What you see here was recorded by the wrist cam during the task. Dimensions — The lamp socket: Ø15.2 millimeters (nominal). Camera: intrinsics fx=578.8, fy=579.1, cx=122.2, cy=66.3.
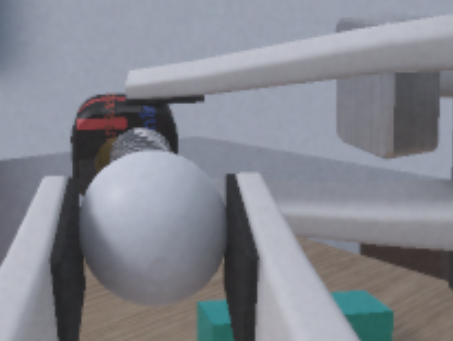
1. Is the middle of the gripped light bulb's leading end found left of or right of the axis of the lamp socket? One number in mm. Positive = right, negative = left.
4
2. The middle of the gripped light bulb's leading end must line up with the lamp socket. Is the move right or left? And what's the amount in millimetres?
4 mm left
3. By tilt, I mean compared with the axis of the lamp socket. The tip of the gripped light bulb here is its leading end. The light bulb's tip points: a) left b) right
a
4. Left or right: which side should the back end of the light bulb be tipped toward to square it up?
Left
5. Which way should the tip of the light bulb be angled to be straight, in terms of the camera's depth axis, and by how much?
Away from the camera, 5°
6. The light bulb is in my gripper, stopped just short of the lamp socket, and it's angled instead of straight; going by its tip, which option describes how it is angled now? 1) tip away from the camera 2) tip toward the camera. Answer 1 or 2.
2
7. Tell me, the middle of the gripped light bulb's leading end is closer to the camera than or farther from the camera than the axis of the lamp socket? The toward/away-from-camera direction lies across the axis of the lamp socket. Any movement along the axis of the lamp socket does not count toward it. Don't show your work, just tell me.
closer
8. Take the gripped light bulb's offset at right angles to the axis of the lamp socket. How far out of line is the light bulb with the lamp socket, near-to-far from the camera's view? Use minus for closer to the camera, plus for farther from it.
-11 mm
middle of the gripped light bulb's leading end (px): (140,156)
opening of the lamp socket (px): (123,163)
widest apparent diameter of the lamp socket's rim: 56 px
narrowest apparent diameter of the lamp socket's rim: 53 px
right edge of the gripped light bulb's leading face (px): (171,155)
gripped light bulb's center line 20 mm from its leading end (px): (148,199)
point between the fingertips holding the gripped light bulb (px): (152,231)
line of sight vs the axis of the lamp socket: 19°
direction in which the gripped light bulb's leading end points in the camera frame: [-0.04, -0.24, 0.97]
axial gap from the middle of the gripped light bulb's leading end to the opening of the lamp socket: 29 mm
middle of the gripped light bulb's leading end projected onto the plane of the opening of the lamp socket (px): (137,122)
